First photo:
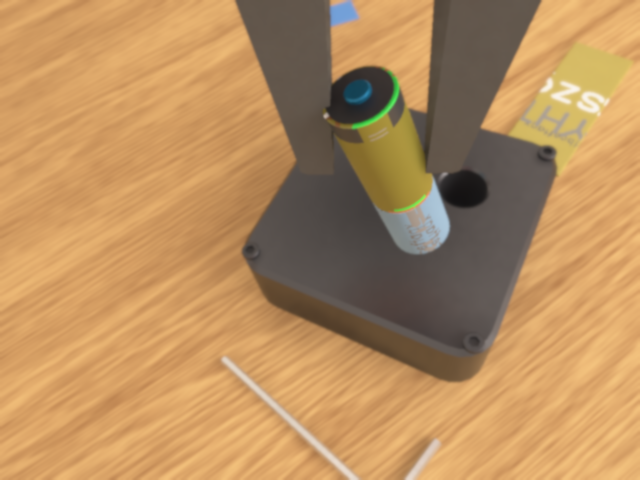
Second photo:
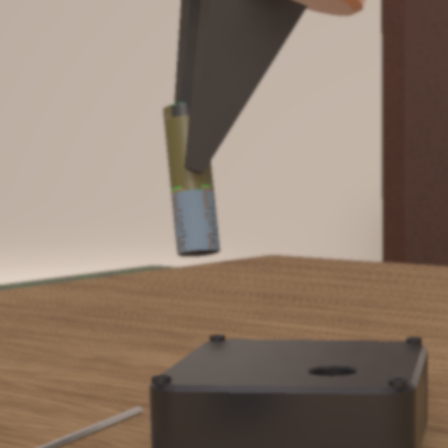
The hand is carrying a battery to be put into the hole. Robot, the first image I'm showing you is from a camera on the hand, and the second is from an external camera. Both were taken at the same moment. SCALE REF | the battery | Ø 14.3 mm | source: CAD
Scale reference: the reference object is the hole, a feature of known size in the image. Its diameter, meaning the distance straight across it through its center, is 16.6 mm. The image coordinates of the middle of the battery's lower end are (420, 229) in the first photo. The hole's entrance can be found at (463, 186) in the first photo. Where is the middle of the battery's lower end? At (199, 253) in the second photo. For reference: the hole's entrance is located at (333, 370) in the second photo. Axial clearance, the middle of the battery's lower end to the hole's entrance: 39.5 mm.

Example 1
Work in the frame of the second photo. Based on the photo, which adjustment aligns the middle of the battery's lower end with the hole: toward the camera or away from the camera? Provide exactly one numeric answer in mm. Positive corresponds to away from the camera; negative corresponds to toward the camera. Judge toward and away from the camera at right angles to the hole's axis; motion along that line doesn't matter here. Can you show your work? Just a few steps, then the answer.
The second photo: tip at (199, 253), hole at (333, 370)
The first photo: tip at (420, 229), hole at (463, 186)
Let g be the gap along the axis, d the offset away from the second photo's camera, and s the offset to the right in the second photo
s ≈ -43.9 mm
In the second photo it looks 39.8 mm out along the axis: 0.98 g + 0.2 d + 0.01 s = 39.8
In the first photo it looks -8.4 mm across the axis (right is positive): -1.0 d + 0.01 s = -8.4
Solving: g = 39.4 mm, d = 8.0 mm
Answer: -8.0

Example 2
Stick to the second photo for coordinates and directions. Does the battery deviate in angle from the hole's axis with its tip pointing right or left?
right

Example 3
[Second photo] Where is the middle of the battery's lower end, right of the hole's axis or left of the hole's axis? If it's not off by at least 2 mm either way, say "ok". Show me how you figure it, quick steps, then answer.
Tip at (199, 253), hole at (333, 370)
Gap along the axis ≈ 39.5 mm
Pushed straight in, it lands at (202, 369)
Its miss has a component of 130.7 px left
Scale that way ≈ 2.98 px/mm
Offset = 130.7 / 2.98 = 43.9 mm
Answer: left

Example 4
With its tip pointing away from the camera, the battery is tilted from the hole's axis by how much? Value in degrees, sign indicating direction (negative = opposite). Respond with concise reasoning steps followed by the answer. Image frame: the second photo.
If it were straight, the battery would be seen about 84° from end-on
It's seen about 99° from end-on
Its rear end leans 99 - 84 = 15° away from the camera, so its tip points toward the camera
Answer: -15
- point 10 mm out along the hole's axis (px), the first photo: (466, 169)
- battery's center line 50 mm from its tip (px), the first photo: (358, 94)
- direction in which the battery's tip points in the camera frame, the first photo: [0.37, 0.46, 0.81]
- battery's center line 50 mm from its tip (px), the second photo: (184, 107)
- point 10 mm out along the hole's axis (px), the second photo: (332, 341)
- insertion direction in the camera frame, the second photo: [0.00, 0.99, 0.16]
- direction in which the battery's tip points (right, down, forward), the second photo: [0.12, 0.99, -0.07]
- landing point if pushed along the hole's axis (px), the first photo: (415, 294)

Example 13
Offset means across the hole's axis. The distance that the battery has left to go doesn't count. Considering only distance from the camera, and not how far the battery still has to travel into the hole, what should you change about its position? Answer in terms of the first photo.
Move it farther from the camera

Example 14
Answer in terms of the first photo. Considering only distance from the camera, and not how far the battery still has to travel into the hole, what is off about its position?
It is too close to the camera
